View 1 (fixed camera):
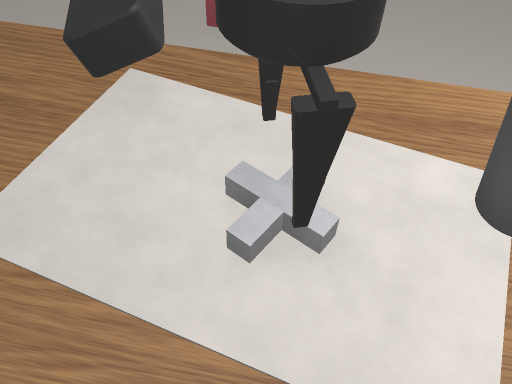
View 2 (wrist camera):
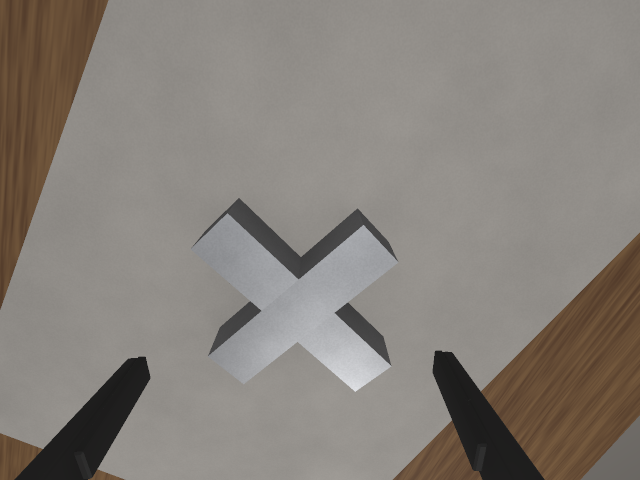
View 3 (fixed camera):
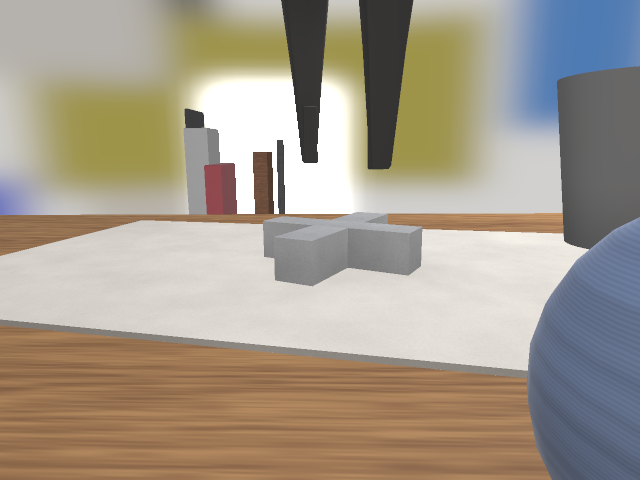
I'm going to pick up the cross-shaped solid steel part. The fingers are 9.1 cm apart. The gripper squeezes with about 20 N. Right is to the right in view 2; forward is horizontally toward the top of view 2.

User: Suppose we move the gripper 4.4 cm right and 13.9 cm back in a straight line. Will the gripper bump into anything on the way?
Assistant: Yes.
